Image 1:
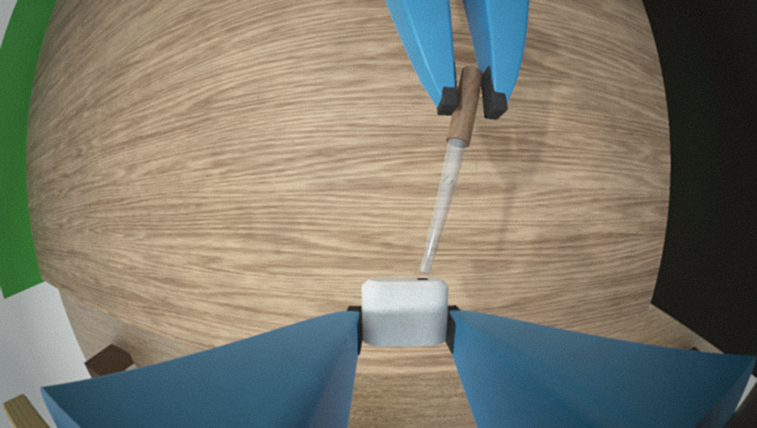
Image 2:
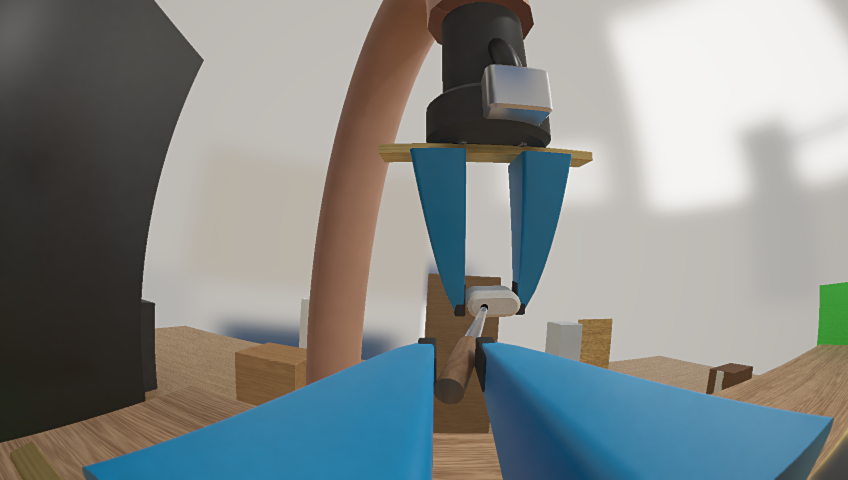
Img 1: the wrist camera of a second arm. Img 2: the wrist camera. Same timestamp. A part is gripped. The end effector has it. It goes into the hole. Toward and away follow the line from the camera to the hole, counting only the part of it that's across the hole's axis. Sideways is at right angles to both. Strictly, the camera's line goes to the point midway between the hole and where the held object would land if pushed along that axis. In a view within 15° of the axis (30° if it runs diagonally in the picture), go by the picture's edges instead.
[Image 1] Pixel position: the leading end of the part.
(424, 272)
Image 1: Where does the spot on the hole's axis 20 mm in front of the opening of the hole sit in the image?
(423, 219)
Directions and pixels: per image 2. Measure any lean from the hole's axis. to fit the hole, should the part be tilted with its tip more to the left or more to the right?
left
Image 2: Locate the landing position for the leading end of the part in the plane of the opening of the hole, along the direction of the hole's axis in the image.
(483, 309)
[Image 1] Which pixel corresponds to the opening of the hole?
(422, 279)
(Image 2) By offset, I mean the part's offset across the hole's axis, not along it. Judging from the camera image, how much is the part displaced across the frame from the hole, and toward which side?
0.9 mm toward the left
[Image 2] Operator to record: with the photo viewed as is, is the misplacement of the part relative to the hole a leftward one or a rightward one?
Leftward
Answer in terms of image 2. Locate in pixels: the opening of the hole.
(484, 307)
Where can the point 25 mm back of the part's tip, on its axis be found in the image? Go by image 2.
(477, 326)
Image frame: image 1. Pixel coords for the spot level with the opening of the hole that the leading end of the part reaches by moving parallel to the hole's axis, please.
(424, 278)
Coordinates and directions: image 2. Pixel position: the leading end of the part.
(483, 310)
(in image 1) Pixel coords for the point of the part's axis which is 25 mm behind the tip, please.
(443, 202)
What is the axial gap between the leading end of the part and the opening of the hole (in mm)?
2.0
